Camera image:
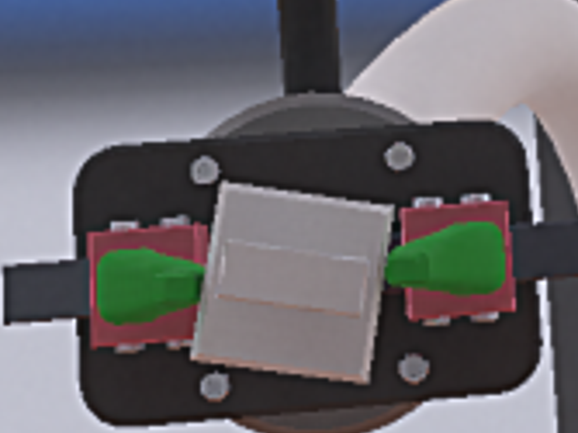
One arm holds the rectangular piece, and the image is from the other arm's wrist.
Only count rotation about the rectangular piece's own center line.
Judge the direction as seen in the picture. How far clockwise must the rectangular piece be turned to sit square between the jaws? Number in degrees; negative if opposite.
-13
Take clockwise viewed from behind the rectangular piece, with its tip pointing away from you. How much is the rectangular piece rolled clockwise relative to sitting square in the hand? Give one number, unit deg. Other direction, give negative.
-13
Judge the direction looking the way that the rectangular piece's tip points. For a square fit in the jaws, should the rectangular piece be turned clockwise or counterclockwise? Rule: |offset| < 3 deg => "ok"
Clockwise
